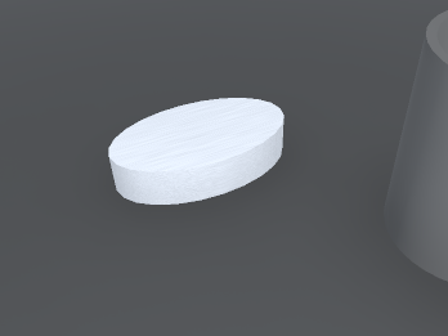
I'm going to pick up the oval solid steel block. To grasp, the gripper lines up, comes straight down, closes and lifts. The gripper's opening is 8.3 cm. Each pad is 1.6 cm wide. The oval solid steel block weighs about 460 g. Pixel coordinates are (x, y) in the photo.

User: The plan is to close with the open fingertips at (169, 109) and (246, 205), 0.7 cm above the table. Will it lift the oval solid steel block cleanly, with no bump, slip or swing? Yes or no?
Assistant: Yes
